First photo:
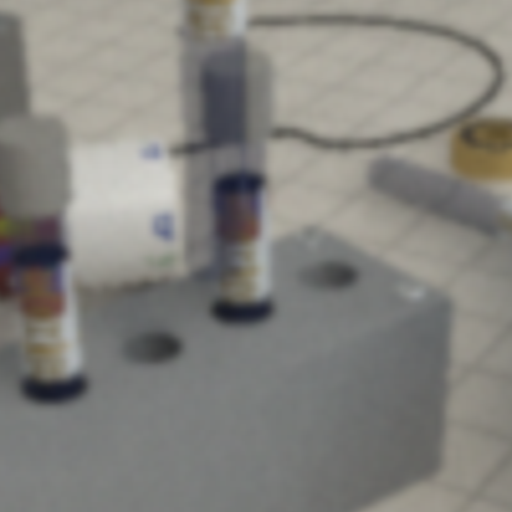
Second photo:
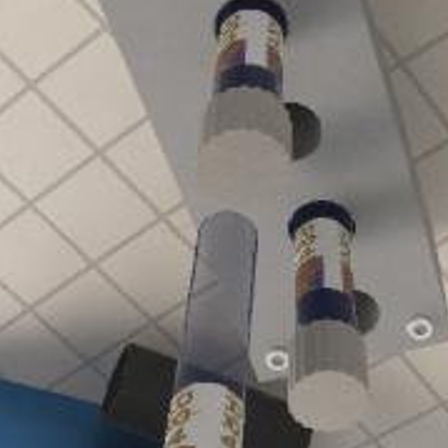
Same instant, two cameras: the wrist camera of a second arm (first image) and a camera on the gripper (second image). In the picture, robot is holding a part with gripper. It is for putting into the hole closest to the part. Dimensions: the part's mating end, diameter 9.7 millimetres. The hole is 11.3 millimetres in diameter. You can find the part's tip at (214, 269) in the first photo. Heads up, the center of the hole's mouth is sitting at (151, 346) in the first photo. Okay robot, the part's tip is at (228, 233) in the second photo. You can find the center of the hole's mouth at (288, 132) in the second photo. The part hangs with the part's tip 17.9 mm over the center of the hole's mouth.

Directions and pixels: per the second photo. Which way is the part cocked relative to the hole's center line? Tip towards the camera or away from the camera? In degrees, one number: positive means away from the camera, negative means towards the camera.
-1

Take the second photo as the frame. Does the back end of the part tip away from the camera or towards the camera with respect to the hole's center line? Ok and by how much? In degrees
Away, 1 degree

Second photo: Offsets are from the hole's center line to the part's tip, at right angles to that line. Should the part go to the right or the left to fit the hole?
It should go to the right.

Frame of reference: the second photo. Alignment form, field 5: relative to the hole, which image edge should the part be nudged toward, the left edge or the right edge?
Right edge

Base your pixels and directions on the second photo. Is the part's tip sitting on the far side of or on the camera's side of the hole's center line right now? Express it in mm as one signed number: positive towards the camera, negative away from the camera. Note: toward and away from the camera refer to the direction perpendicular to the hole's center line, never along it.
-9.2

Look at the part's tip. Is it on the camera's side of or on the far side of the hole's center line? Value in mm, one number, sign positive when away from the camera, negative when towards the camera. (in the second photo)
9.2

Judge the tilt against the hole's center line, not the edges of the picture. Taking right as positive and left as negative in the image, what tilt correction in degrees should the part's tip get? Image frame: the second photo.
-2°

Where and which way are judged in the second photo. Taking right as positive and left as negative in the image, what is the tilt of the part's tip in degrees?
2°
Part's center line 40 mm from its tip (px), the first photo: (213, 33)
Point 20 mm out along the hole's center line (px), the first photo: (144, 243)
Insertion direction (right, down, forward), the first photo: [0.07, 0.80, 0.59]
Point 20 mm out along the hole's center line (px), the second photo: (289, 193)
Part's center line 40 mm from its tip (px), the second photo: (208, 404)
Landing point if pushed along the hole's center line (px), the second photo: (232, 177)
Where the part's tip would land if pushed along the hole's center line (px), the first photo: (217, 362)

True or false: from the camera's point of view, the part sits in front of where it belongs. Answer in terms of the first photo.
True

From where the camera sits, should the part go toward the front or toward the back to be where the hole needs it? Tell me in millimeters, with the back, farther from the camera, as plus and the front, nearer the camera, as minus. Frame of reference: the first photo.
+6.5 mm
